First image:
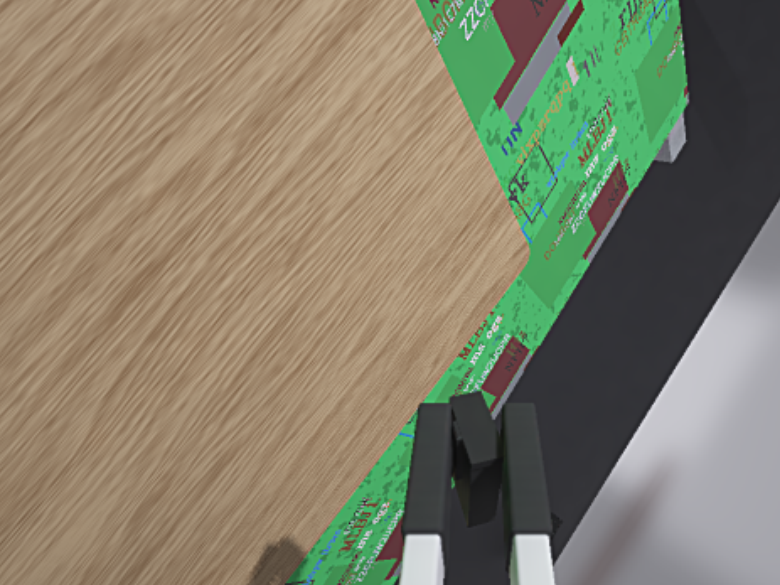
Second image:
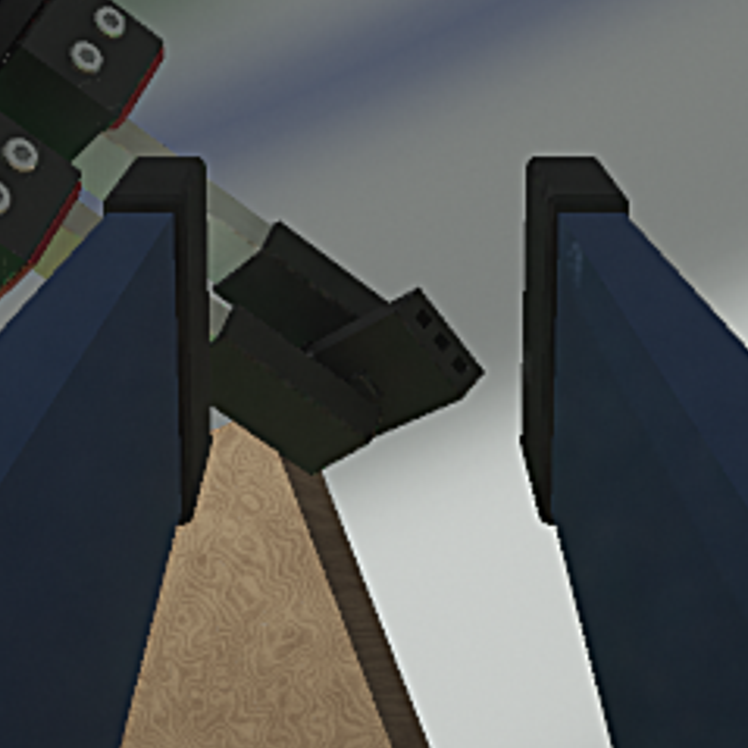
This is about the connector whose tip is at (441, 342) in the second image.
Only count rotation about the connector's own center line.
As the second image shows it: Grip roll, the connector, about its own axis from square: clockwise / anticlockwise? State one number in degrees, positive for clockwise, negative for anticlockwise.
+17
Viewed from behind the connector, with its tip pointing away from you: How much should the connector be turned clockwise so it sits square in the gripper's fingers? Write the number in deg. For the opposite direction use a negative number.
+17
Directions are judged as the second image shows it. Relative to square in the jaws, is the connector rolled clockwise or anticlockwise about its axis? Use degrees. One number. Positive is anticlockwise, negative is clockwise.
-17
